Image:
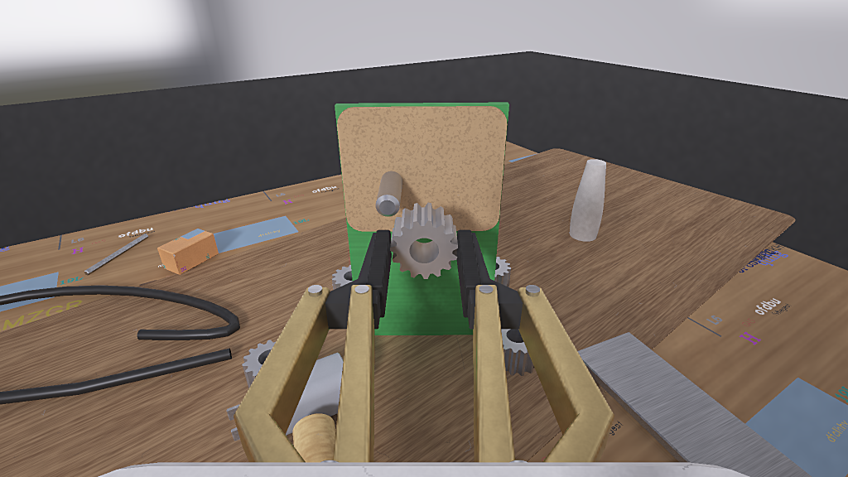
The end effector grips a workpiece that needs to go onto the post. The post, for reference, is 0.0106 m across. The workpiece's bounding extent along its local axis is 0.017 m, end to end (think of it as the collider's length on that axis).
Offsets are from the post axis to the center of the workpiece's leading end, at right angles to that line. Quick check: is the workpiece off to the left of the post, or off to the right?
It's off to the right.
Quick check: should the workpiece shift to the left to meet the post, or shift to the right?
It should shift to the left.
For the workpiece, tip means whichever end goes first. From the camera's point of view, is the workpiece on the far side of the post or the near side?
The far side
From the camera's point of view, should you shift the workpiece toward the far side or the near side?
The near side
